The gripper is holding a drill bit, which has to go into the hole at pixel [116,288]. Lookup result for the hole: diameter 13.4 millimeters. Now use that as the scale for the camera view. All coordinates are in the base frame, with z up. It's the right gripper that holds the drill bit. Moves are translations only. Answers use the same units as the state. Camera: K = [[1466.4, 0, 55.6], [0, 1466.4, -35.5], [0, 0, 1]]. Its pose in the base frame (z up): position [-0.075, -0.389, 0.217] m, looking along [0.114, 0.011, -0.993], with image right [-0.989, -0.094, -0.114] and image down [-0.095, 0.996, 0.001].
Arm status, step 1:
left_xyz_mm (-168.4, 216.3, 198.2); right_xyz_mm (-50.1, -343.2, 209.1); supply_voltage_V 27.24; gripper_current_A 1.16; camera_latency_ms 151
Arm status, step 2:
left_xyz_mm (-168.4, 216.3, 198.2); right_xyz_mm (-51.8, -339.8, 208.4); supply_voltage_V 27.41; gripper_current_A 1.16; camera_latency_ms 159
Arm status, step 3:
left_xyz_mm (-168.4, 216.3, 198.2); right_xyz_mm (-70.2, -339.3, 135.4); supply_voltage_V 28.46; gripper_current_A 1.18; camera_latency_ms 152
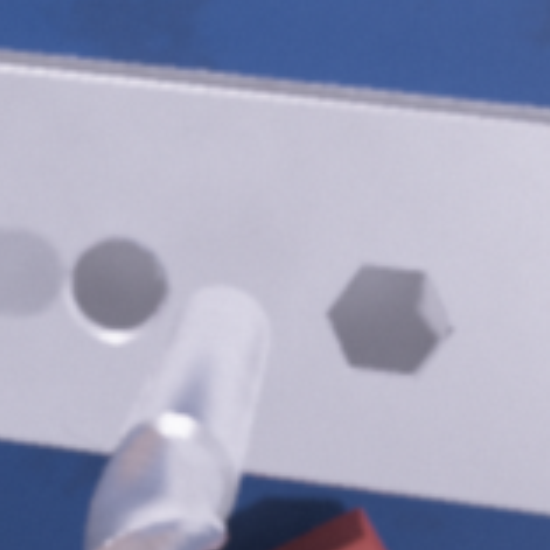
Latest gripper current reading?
1.18 A
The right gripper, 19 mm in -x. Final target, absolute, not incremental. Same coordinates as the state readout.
(-89.2, -339.3, 135.4)
